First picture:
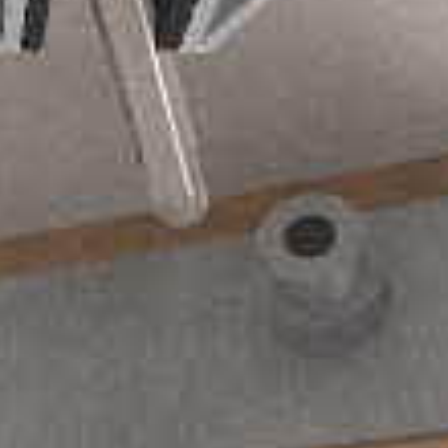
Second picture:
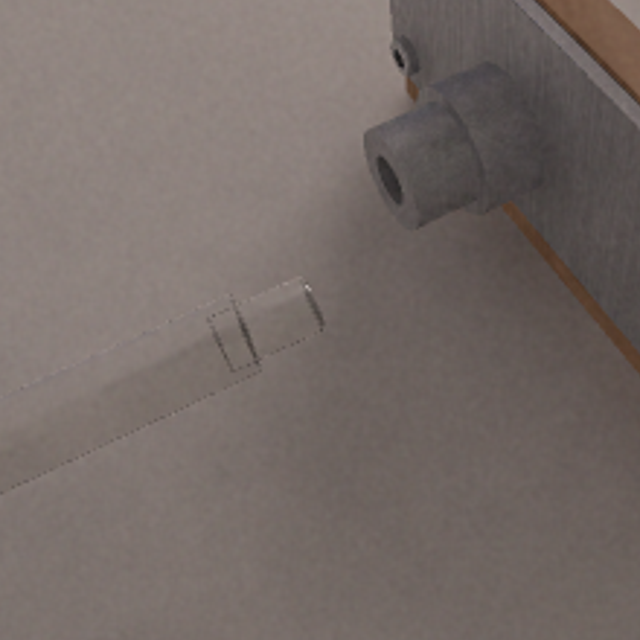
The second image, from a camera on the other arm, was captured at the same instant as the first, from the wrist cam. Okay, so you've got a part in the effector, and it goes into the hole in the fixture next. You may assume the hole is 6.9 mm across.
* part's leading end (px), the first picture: (180, 206)
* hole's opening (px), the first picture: (309, 236)
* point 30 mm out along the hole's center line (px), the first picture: (276, 99)
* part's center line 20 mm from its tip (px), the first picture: (153, 105)
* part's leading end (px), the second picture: (312, 303)
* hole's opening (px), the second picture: (389, 180)
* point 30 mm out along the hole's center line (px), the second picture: (166, 283)
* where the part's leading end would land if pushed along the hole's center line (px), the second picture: (446, 238)
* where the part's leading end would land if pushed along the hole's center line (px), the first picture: (206, 277)

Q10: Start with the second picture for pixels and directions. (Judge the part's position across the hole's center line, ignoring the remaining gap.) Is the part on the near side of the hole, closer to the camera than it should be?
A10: Yes

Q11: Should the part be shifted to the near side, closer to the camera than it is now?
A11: No

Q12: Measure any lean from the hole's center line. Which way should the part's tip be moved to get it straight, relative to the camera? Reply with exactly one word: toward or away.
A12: away

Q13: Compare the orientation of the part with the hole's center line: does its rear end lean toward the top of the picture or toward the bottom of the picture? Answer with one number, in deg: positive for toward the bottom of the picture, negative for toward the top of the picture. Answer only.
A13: -1

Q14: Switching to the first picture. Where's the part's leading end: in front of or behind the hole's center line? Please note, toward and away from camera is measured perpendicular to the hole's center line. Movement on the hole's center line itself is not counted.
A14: in front

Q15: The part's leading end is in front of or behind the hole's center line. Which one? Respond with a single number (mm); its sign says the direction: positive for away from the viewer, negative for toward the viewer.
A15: -1.5
